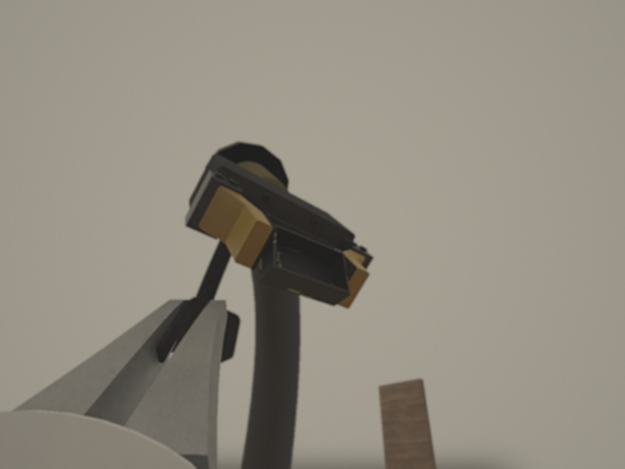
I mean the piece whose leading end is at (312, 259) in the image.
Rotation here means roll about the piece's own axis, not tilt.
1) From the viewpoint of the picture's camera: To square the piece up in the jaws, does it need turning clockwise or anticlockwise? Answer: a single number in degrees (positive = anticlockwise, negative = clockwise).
-5
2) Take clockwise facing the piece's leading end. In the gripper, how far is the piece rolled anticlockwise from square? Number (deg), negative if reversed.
+5
